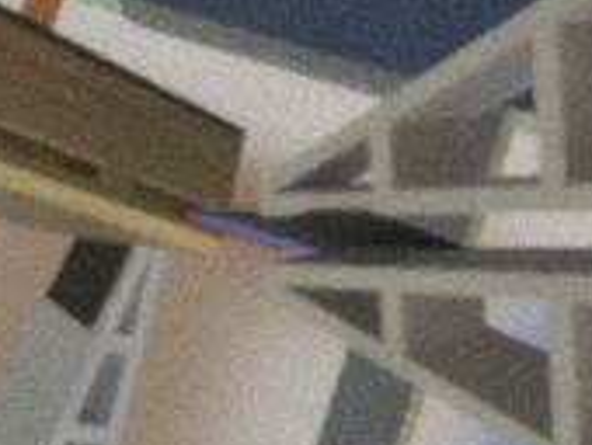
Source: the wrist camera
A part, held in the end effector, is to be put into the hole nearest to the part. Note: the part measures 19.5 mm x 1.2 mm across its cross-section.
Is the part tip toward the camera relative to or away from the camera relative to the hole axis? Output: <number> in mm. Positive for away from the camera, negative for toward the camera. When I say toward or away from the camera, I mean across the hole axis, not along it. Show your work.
Leading end at (226, 230), hole at (178, 202)
Gap along the axis ≈ 12.0 mm
Pushed straight in, it lands at (165, 222)
Its miss has a component of 10.9 px toward the camera
Scale that way ≈ 4.52 px/mm
Offset = 10.9 / 4.52 = 2.4 mm
Final answer: -2.4
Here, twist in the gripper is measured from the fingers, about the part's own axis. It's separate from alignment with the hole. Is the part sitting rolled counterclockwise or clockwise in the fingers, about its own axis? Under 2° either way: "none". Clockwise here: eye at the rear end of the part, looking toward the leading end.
Clockwise
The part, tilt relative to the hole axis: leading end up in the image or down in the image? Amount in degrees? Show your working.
Leading end at (226, 230)
30 mm back along its center line: (375, 233)
If it were straight, that would be at (409, 252)
The difference has a component of 15.9 px up in the image
At about 8.05 px/mm, that's 15.9 / 8.05 = 2.0 mm
Its rear end leans asin(2.0 / 30) = 4° that way, so its leading end points down in the image
Final answer: Down, 4°
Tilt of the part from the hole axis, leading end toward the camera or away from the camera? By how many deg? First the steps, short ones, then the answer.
Leading end at (226, 230)
30 mm back along its center line: (375, 233)
If it were straight, that would be at (409, 252)
The difference has a component of 29.1 px toward the camera
At about 4.05 px/mm, that's 29.1 / 4.05 = 7.2 mm
Its rear end leans asin(7.2 / 30) = 14° that way, so its leading end points away from the camera
Final answer: Away, 14°
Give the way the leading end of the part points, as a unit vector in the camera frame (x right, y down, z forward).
[-0.66, -0.02, 0.75]
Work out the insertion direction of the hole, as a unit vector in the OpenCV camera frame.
[-0.82, -0.10, 0.57]
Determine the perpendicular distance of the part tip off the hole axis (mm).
4.0 mm
